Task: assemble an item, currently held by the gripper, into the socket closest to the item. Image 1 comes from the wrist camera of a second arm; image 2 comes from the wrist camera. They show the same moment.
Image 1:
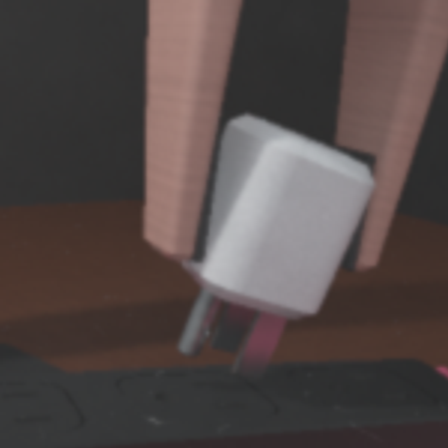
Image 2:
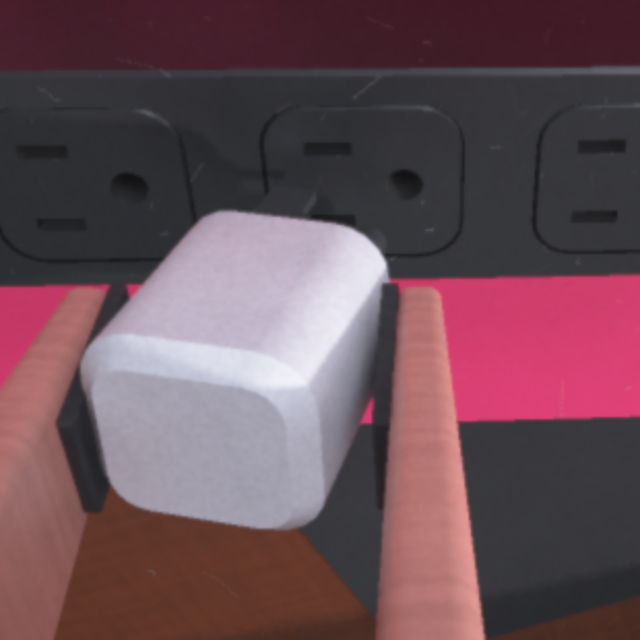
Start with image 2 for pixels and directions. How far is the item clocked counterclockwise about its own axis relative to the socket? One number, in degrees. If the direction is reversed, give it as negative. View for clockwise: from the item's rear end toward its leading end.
+1
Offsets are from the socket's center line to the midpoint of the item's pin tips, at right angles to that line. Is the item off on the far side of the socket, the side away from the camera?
Yes
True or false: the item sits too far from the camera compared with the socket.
True
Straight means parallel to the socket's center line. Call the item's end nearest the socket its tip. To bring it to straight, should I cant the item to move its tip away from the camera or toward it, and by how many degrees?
Tip toward the camera, 6°
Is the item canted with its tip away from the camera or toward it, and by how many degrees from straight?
Tip away from the camera, 6°
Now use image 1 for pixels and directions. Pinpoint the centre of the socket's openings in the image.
(196, 395)
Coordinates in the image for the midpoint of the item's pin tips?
(212, 358)
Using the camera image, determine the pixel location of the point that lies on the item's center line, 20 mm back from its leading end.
(249, 270)
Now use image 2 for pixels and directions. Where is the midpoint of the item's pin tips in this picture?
(332, 234)
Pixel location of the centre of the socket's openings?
(364, 185)
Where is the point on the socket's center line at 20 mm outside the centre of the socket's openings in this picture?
(361, 269)
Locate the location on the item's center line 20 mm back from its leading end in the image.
(284, 309)
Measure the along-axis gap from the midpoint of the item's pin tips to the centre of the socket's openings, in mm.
6.5
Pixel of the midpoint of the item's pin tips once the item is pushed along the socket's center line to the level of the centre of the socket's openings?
(334, 208)
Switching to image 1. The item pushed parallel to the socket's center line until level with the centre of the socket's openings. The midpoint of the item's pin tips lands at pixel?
(209, 387)
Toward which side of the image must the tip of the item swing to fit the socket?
Right
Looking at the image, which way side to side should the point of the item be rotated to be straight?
Right
